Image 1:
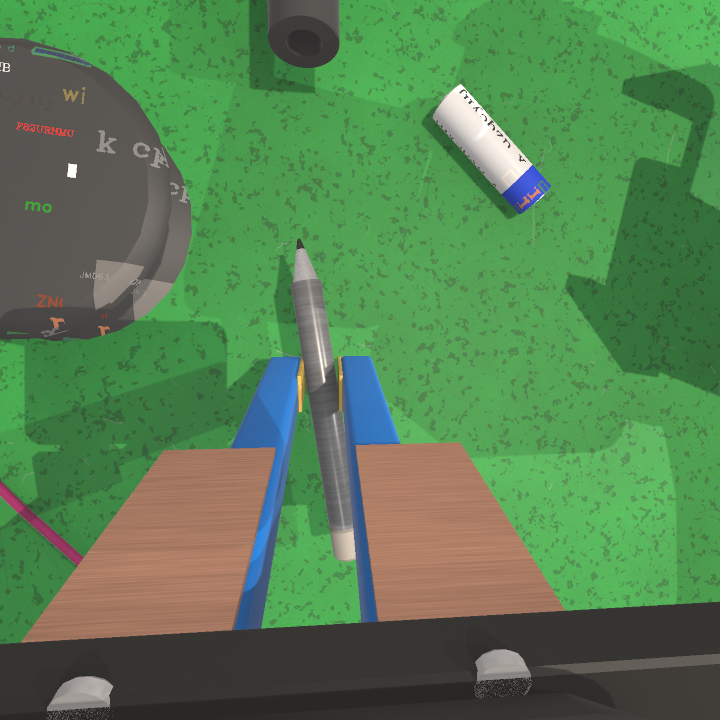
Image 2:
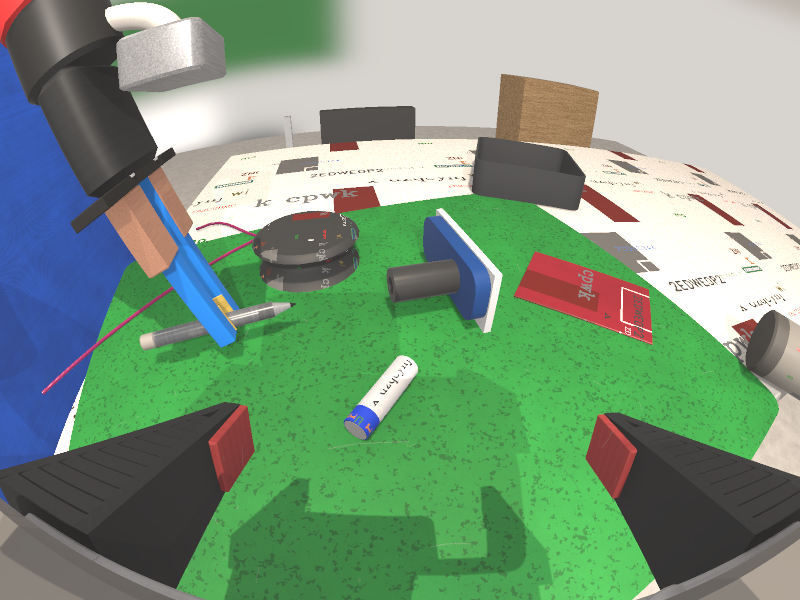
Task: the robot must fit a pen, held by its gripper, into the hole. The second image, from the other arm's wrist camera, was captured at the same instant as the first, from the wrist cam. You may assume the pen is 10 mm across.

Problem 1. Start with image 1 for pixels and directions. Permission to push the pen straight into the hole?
No. Tilt the pen's tail end 8.3° left, pivoting on its leading end. Shift the pen 2.4 mm right and 4.2 mm closer to the camera. Then slide it straight in.
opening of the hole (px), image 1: (304, 43)
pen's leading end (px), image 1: (298, 238)
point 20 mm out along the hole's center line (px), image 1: (304, 106)
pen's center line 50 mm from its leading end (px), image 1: (323, 390)
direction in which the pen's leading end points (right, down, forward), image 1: [-0.16, -0.99, 0.00]
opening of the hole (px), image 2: (390, 285)
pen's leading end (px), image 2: (295, 303)
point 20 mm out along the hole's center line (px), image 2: (359, 290)
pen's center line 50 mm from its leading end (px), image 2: (219, 322)
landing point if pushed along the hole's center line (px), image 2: (389, 288)
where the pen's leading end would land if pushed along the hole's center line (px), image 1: (296, 53)
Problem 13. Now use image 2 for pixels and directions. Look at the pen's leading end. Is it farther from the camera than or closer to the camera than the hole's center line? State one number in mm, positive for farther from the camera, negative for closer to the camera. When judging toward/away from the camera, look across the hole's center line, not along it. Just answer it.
4.5
